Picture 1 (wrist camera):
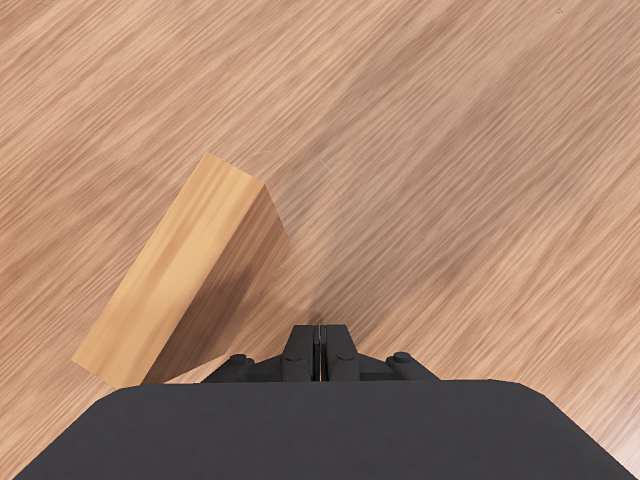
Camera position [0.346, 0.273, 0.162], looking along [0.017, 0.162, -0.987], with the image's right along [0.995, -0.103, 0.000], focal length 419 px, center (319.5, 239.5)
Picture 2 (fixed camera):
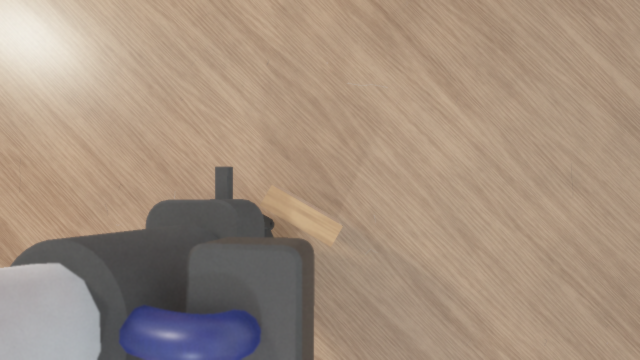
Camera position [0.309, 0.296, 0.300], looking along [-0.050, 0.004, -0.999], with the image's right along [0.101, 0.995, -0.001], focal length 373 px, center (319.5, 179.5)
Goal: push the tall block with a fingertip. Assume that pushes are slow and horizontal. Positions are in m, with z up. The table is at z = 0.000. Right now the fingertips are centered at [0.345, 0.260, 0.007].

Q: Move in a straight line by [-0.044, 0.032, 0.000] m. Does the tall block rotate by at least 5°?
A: Yes
